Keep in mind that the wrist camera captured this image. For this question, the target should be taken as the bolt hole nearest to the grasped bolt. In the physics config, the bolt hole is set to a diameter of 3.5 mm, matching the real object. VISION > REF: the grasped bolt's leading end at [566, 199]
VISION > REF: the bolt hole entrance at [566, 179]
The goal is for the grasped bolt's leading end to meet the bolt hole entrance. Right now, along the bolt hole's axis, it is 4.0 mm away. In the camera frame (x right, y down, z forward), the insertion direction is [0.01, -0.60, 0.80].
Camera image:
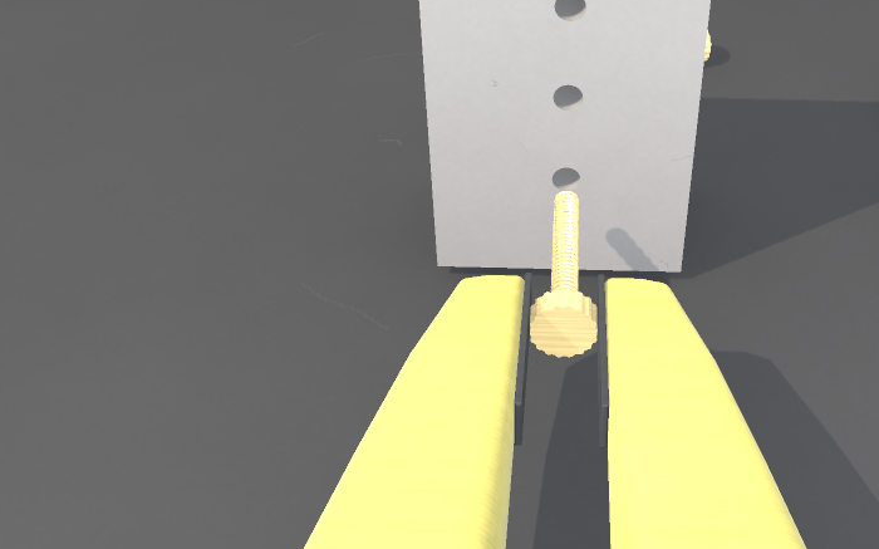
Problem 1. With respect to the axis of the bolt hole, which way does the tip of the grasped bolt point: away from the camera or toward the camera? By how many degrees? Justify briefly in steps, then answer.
If it were straight, the grasped bolt would be seen about 37° from end-on
It's seen about 37° from end-on
Its rear end leans 37 - 37 = 0°
=> 0°
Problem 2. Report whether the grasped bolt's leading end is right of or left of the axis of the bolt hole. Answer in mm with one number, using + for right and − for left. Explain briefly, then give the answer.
Tip at [566, 199], bolt hole at [566, 179]
Gap along the axis ≈ 4.0 mm
Pushed straight in, it lands at [567, 180]
Its miss has a component of 0.9 px right
Scale that way ≈ 8.19 px/mm
Offset = 0.9 / 8.19 = 0.1 mm
=> 0.1
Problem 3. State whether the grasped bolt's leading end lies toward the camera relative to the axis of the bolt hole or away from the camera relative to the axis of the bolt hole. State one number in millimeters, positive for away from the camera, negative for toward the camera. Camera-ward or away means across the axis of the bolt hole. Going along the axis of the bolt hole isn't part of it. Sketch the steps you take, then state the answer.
Tip at [566, 199], bolt hole at [566, 179]
Gap along the axis ≈ 4.0 mm
Pushed straight in, it lands at [567, 180]
Its miss has a component of 0.8 px away from the camera
Scale that way ≈ 6.66 px/mm
Offset = 0.8 / 6.66 = 0.1 mm
=> 0.1
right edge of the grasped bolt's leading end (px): [579, 200]
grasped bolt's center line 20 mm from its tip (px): [563, 314]
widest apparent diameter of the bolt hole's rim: 28 px
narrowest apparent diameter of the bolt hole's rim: 23 px
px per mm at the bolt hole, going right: 8.2
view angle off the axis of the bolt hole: 36°
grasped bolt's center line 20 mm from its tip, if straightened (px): [564, 314]
